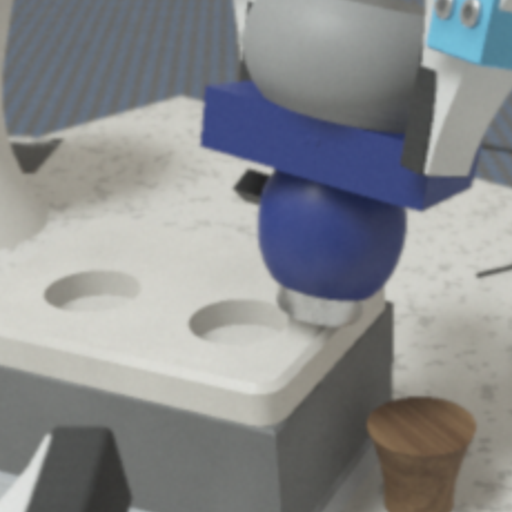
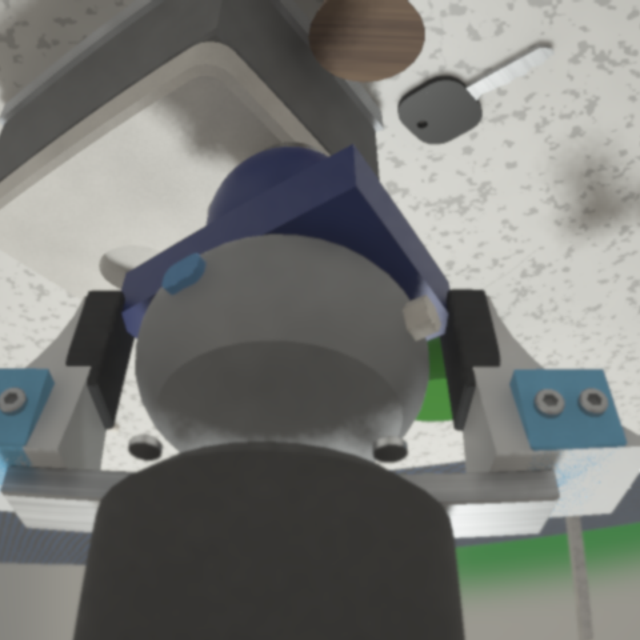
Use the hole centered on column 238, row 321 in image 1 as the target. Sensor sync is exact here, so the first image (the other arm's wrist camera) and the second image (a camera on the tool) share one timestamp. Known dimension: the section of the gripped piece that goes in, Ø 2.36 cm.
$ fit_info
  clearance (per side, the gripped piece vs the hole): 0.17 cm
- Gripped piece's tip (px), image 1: (318, 310)
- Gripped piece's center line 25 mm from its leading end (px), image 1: (333, 218)
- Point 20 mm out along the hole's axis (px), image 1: (232, 251)
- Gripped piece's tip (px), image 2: (292, 178)
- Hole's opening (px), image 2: (254, 216)
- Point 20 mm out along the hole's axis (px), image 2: (250, 274)
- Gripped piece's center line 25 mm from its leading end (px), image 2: (288, 238)
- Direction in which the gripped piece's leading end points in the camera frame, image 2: [0.00, -0.74, 0.67]
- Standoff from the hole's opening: 2.9 mm
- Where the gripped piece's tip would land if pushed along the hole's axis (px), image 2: (292, 170)
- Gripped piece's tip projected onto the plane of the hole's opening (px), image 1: (319, 320)

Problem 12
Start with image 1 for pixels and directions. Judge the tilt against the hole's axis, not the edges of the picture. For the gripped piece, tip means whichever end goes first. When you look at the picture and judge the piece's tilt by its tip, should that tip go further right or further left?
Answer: The tip should go further right.

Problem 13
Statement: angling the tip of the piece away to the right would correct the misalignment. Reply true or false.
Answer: true

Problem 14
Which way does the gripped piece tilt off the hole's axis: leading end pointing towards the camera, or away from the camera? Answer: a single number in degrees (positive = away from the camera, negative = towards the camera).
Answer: -7

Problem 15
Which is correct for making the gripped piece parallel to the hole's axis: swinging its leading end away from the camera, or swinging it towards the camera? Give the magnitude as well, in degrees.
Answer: 7° away

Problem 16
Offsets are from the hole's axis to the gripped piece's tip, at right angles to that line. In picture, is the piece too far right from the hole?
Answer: Yes

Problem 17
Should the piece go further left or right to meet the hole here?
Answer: left

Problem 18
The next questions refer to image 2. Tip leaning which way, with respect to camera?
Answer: Away from the camera.

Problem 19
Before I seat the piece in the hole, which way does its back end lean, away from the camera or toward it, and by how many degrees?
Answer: Toward the camera, by 13 degrees.
